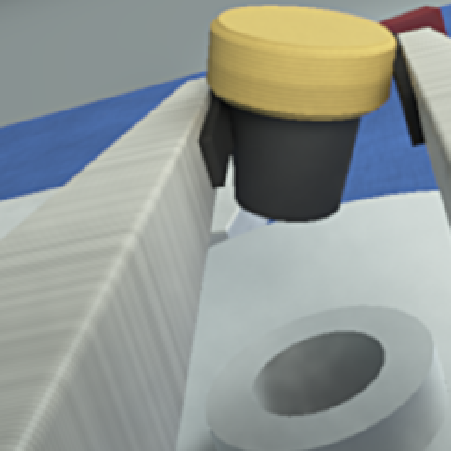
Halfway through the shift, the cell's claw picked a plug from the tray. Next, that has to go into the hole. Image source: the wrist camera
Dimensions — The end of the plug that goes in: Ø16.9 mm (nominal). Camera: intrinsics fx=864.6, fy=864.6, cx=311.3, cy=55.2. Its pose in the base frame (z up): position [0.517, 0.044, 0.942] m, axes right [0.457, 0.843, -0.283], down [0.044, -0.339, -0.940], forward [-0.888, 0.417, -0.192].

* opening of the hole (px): (318, 370)
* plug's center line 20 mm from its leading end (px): (301, 54)
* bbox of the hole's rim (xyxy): [252, 331, 384, 416]
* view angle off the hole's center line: 59.7°
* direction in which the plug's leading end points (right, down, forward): [-0.10, 0.96, 0.25]
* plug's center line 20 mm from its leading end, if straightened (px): (242, 58)
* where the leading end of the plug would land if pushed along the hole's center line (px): (328, 328)

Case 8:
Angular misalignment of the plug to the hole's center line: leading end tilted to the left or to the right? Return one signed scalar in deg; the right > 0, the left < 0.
-21.2

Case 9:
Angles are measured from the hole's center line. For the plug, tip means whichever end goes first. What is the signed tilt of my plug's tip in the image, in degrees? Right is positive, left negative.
-21.2°

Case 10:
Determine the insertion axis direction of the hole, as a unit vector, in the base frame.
[0.00, 0.00, -1.00]

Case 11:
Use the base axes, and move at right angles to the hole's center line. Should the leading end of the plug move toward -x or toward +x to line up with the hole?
+x

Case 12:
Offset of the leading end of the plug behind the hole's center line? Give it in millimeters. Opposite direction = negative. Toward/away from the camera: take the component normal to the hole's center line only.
9.3

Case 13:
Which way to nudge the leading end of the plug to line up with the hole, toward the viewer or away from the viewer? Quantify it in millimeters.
toward, 9.3 mm

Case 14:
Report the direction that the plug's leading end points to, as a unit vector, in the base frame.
[-0.22, -0.30, -0.93]

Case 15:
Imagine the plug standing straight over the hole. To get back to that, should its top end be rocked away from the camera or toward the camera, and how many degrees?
Away from the camera, 6.5 degrees.

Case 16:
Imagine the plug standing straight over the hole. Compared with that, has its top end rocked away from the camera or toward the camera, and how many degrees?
Toward the camera, 6.5 degrees.

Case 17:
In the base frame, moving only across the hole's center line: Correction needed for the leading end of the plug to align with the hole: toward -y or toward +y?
-y
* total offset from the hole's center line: 9.8 mm
